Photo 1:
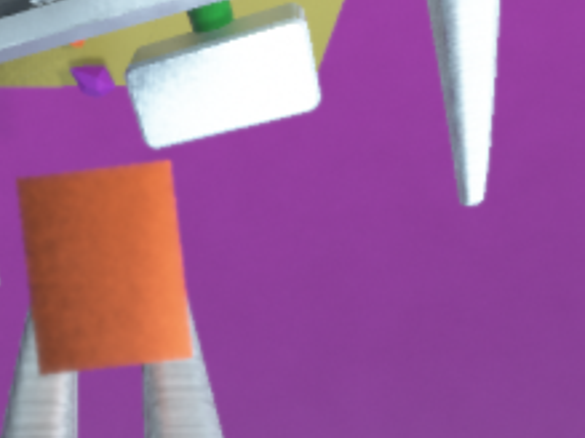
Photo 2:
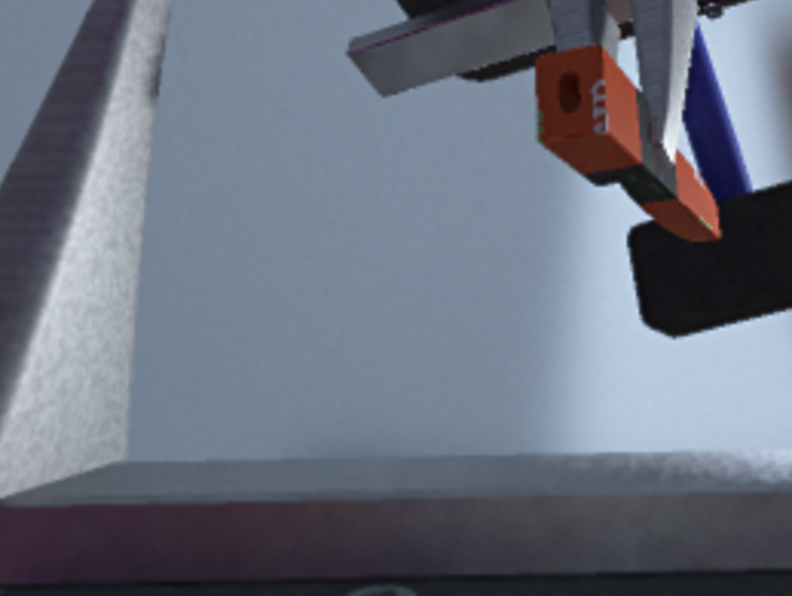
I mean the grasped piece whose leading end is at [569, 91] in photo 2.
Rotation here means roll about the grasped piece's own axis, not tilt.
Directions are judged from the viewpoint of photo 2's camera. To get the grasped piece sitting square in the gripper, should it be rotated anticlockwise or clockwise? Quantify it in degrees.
5.6° anticlockwise
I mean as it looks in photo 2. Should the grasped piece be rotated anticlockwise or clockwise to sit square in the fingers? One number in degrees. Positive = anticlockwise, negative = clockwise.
5.6
